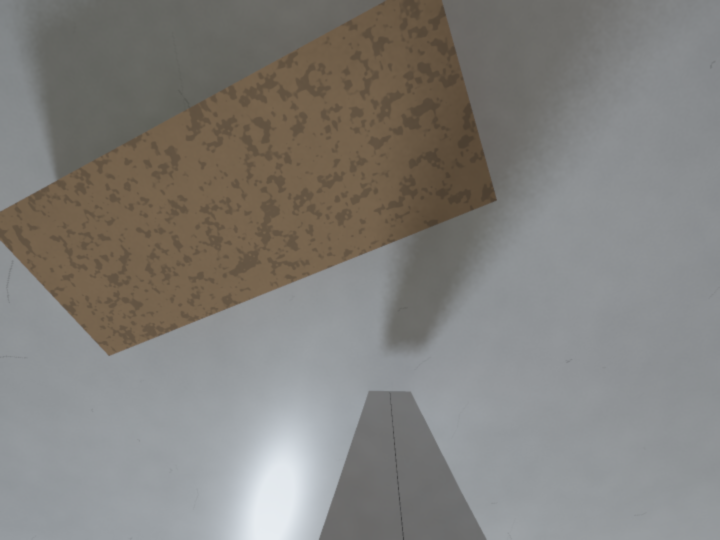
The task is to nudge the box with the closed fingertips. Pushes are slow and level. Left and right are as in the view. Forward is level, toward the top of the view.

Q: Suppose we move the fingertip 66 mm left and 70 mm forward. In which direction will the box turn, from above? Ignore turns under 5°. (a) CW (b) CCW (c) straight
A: a
